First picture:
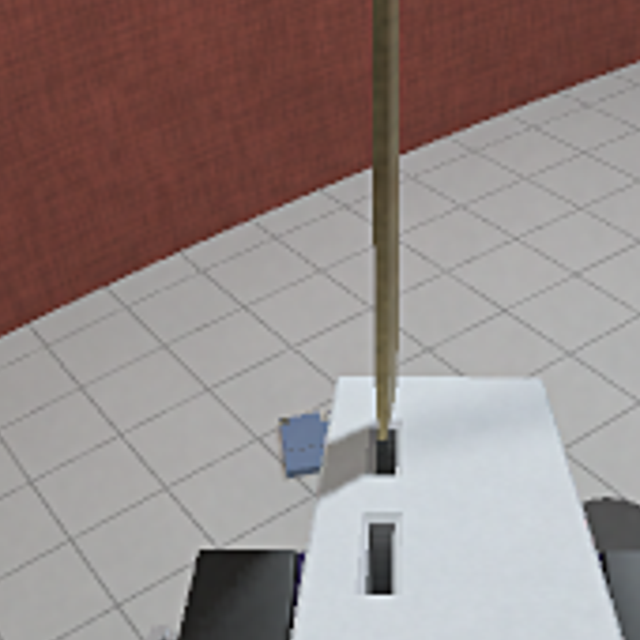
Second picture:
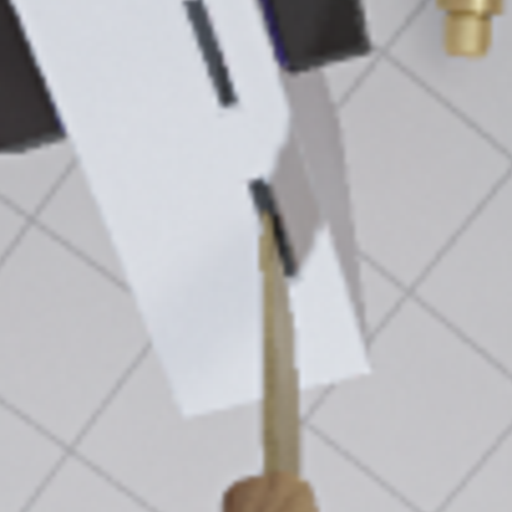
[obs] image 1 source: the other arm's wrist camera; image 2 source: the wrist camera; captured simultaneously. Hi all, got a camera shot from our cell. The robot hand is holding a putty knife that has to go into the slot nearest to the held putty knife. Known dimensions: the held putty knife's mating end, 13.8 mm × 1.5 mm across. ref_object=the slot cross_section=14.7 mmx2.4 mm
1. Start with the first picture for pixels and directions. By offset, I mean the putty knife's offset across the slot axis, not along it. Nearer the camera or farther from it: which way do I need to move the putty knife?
Nearer the camera.
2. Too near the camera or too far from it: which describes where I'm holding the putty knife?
Too far from it.
